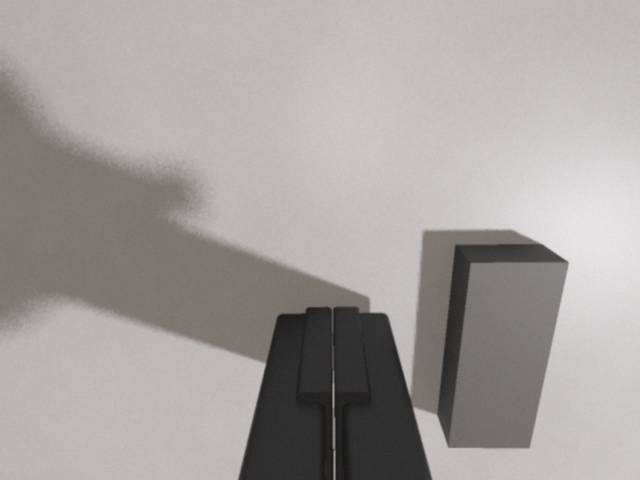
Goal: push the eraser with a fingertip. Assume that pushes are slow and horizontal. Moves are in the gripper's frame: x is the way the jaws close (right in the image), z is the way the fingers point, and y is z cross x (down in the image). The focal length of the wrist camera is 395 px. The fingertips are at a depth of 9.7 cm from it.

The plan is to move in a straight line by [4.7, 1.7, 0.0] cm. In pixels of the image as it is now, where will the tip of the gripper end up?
[517, 402]

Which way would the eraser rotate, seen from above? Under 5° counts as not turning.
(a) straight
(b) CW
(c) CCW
c
